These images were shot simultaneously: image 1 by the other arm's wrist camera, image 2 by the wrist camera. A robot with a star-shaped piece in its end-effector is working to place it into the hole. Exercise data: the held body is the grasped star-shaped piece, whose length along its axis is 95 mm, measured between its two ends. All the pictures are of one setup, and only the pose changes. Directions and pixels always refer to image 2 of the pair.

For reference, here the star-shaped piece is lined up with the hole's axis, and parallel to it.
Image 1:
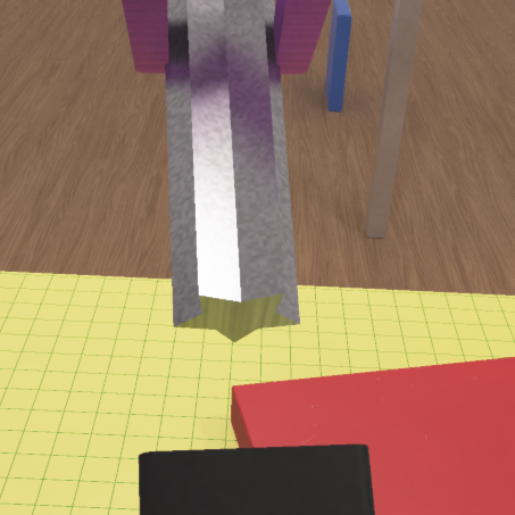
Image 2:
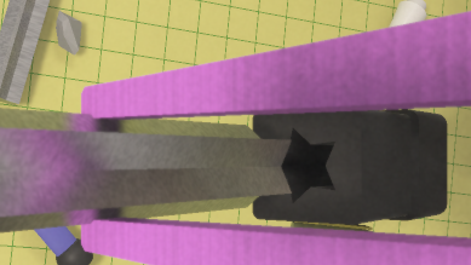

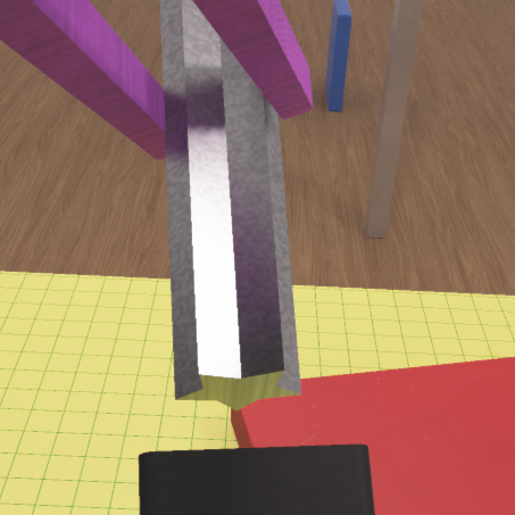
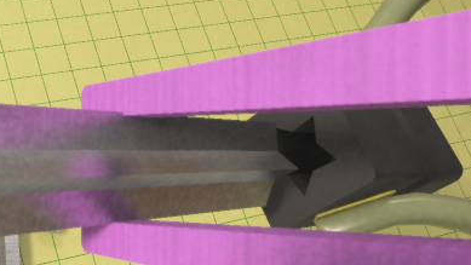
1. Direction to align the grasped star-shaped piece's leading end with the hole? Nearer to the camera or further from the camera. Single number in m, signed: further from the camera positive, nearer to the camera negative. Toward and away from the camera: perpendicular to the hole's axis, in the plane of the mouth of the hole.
-0.0031
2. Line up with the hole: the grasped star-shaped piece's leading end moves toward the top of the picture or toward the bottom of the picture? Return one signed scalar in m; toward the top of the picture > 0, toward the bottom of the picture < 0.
0.0019
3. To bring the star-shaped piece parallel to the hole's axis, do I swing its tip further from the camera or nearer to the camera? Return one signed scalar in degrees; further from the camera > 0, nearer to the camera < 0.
0
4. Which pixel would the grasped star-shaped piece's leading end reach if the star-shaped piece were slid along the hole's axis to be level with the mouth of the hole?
[285, 162]
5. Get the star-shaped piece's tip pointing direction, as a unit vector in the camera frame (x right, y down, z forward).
[0.62, 0.00, 0.78]

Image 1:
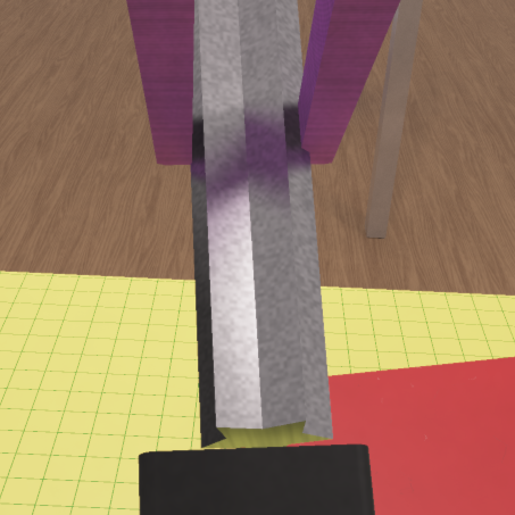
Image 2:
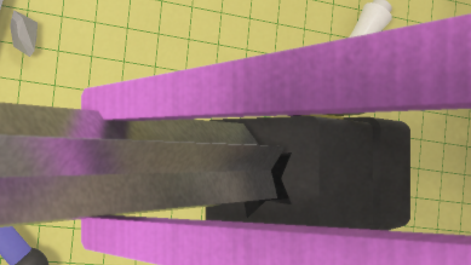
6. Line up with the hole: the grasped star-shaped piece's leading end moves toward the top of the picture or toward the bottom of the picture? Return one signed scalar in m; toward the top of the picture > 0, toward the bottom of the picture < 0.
-0.0028
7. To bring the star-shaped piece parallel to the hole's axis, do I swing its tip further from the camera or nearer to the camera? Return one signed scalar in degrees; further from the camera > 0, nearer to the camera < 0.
-1
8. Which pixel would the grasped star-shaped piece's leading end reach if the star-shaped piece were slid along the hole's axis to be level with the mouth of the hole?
[258, 166]
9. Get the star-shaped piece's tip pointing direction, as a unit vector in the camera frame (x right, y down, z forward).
[0.58, 0.00, 0.81]

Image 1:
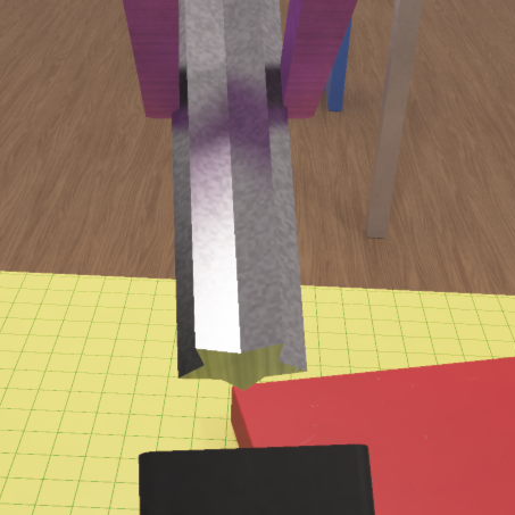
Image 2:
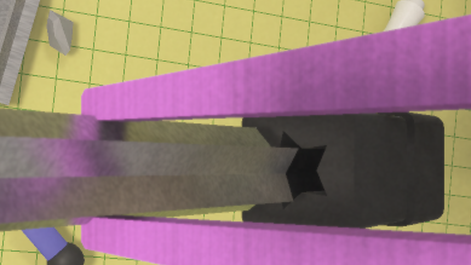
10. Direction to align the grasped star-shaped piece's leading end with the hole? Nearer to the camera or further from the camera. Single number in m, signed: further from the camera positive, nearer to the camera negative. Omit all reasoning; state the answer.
0.0000
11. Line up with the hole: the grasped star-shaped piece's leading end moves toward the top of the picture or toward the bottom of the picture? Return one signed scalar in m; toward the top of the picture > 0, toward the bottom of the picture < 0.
-0.0001
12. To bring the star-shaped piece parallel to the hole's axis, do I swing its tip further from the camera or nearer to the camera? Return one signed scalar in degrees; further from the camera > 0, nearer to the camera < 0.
1
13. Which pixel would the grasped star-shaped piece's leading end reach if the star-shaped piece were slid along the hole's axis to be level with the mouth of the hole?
[294, 169]
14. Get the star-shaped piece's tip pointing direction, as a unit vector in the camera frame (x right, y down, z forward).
[0.64, 0.01, 0.76]
